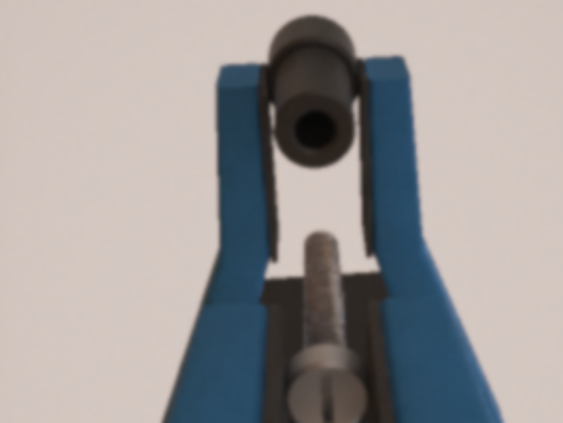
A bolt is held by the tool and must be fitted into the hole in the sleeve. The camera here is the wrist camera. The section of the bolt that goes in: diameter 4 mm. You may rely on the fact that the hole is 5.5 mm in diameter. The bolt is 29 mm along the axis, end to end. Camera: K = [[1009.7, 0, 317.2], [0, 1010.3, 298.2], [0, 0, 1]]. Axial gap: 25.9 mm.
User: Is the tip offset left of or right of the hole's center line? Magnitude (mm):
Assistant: 0.2 mm right
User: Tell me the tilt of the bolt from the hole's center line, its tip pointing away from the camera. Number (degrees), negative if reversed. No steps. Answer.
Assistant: 0.0
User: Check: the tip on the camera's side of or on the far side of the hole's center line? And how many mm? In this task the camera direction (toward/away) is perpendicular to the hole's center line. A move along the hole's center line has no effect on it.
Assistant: 3.1 mm to the far side
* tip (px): (321, 245)
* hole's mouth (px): (314, 131)
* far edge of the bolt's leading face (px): (321, 260)
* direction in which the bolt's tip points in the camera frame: [-0.02, -0.51, 0.86]
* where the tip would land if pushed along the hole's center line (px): (317, 153)
